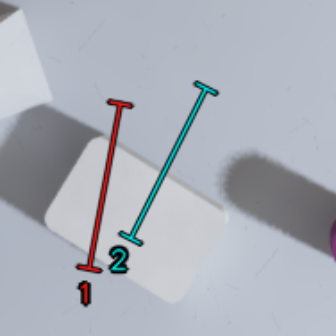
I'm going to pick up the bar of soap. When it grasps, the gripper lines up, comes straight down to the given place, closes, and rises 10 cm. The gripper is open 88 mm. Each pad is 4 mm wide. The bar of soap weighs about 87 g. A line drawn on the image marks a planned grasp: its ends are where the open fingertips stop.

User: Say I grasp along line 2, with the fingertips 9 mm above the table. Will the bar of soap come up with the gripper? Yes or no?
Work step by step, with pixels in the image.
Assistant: Open fingertips: [130, 238] and [206, 88]
Way in: a finger hits the bar of soap at [122, 240].
Answer: No
